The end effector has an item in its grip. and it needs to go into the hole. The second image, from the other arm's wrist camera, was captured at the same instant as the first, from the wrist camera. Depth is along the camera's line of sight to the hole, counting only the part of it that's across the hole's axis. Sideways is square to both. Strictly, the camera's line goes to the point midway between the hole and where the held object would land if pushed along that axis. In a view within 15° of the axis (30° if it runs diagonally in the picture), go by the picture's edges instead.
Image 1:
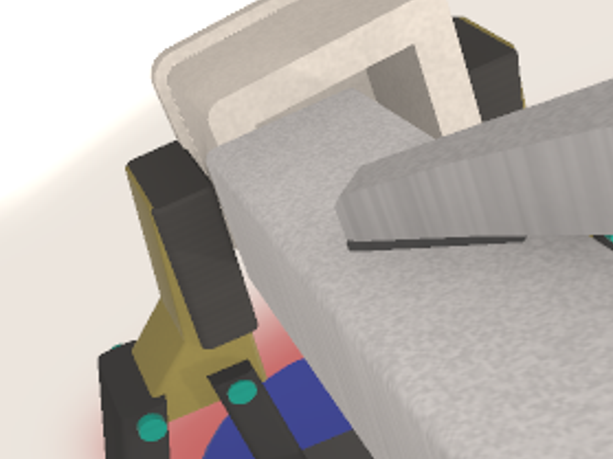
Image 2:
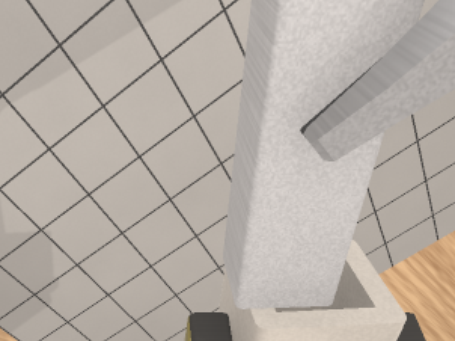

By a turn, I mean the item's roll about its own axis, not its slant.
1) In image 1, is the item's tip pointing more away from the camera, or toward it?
Away
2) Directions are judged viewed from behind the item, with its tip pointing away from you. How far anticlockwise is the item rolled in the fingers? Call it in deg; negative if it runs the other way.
-2.9
